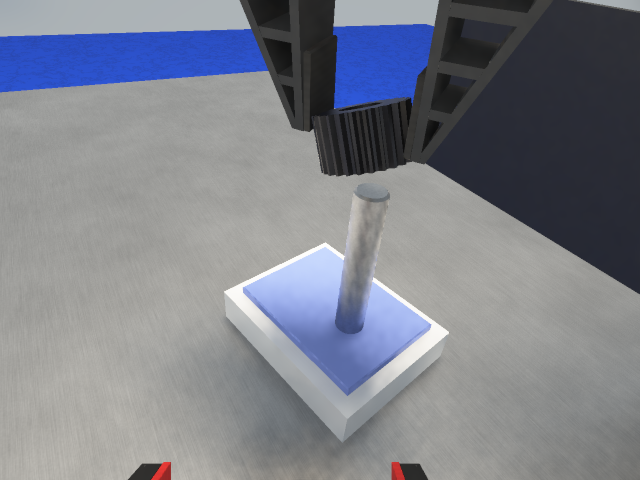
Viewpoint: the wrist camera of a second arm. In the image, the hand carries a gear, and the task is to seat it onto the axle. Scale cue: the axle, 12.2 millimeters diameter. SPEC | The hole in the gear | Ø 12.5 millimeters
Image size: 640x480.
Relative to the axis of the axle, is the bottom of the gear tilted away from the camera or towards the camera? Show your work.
If it were straight, the gear would be seen about 65° from end-on
It's seen about 79° from end-on
Its back end leans 79 - 65 = 14° away from the camera, so its bottom points towards the camera
Answer: towards
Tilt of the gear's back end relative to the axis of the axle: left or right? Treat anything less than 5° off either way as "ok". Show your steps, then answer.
Bottom at (368, 163)
10 mm back along its center line: (363, 128)
If it were straight, that would be at (373, 130)
The difference has a component of 10.4 px left
At about 3.54 px/mm, that's 10.4 / 3.54 = 2.9 mm
Its back end leans asin(2.9 / 10) = 17° that way, so its bottom points right
Answer: left
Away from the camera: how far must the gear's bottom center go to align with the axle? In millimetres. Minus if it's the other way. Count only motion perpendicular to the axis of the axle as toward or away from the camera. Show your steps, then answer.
Bottom at (368, 163), axle at (372, 190)
Gap along the axis ≈ 13.9 mm
Pushed straight on, it lands at (361, 203)
Its miss has a component of 14.6 px towards the camera
Scale that way ≈ 1.55 px/mm
Offset = 14.6 / 1.55 = 9.4 mm
Answer: 9.4
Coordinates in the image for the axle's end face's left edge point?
(356, 188)
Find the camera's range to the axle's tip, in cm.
14.1 cm
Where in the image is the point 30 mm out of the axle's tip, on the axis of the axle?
(388, 100)
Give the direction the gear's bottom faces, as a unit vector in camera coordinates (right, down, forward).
[0.18, 0.92, 0.35]
